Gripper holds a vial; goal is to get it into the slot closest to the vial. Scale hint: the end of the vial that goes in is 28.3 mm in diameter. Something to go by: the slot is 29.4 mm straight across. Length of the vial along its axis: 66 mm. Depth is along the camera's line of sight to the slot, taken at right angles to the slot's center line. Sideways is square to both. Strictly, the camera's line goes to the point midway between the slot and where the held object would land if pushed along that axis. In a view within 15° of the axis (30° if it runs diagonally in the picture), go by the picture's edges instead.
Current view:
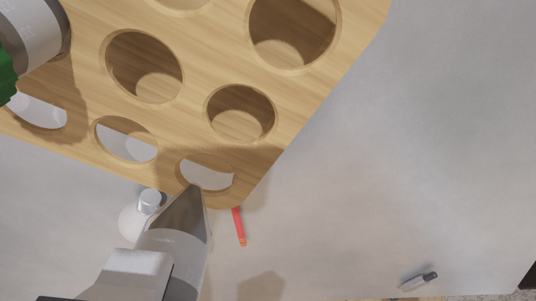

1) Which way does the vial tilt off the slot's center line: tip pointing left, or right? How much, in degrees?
0 degrees
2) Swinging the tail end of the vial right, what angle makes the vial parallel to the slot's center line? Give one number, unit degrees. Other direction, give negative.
0
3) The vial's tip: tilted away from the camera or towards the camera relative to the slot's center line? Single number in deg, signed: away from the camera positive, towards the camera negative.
0
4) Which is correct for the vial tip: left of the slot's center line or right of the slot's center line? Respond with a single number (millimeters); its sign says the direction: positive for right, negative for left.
-4
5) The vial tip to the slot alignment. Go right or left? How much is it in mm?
4 mm right
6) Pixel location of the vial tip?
(194, 187)
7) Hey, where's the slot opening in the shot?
(206, 176)
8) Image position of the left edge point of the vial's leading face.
(187, 185)
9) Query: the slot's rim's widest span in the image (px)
58
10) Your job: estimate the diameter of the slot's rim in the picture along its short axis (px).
39
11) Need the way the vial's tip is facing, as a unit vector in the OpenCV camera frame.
[0.07, -0.66, 0.75]
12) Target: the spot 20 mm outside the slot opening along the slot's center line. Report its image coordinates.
(196, 208)
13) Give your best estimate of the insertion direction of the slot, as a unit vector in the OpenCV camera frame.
[0.07, -0.66, 0.75]
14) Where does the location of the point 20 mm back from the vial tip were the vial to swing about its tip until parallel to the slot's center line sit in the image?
(182, 221)
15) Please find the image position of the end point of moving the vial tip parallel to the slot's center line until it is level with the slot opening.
(198, 175)
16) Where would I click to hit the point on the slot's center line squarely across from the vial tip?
(202, 188)
